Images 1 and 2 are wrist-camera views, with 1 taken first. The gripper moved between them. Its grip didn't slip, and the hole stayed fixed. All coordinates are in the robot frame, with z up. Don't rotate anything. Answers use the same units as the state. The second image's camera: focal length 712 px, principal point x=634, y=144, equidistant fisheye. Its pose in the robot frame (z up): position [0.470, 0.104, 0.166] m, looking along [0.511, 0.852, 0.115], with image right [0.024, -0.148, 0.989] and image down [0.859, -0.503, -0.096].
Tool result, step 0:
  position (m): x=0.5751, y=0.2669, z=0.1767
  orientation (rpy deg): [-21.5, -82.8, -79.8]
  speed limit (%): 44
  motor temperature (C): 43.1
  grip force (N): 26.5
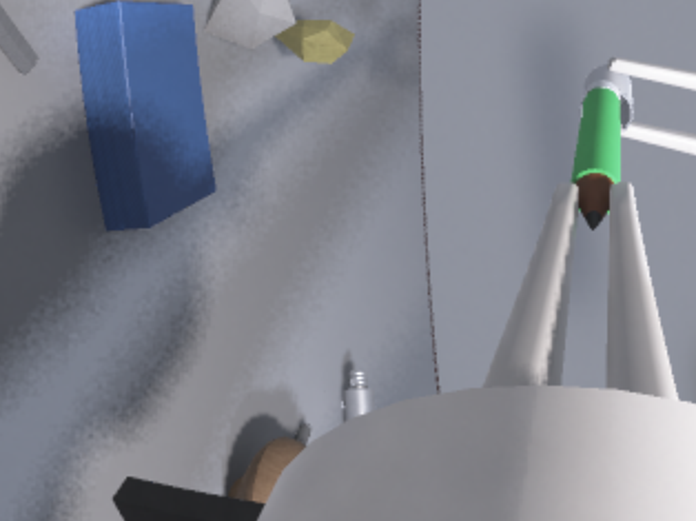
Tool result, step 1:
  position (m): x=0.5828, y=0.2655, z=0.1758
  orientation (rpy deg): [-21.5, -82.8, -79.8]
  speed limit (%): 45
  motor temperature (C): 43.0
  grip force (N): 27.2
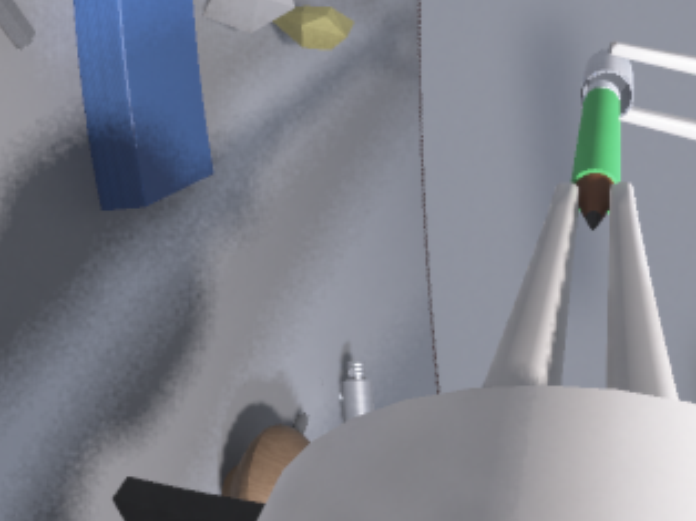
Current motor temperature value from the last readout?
43.0 C

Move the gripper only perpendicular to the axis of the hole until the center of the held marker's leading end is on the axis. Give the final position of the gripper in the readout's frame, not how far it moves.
x=0.5873, y=0.2644, z=0.1775

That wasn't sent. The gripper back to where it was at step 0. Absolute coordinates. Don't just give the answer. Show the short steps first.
Now at x=0.5828, y=0.2655, z=0.1758
Move by x=-0.0077, y=0.0014, z=0.0009
x: 0.5828 - 0.0077 = 0.5751
y: 0.2655 + 0.0014 = 0.2669
z: 0.1758 + 0.0009 = 0.1767
Final answer: x=0.5751, y=0.2669, z=0.1767
